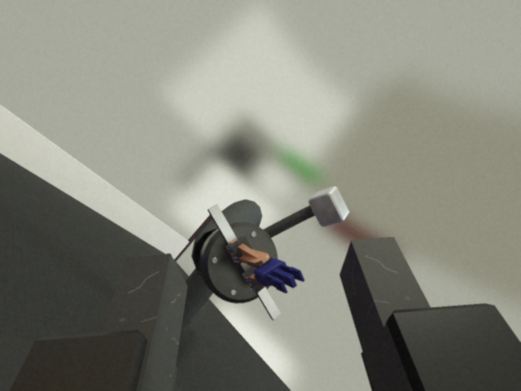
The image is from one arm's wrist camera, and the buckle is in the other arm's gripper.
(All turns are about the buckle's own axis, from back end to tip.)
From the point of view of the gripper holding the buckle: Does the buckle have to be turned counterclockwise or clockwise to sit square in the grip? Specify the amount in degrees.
5 deg clockwise
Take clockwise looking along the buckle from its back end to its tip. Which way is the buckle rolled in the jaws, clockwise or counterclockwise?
counterclockwise
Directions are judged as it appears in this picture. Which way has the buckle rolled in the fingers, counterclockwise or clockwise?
clockwise
